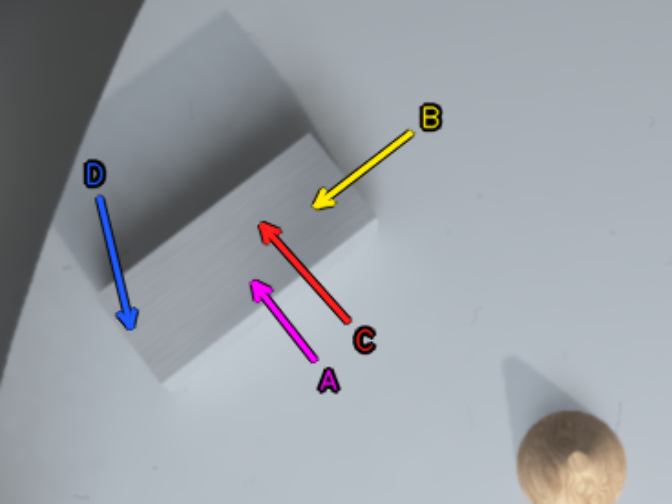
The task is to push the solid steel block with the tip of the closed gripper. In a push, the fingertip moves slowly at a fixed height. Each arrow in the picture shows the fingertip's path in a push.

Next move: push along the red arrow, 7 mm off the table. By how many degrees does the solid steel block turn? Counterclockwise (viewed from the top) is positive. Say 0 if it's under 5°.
41
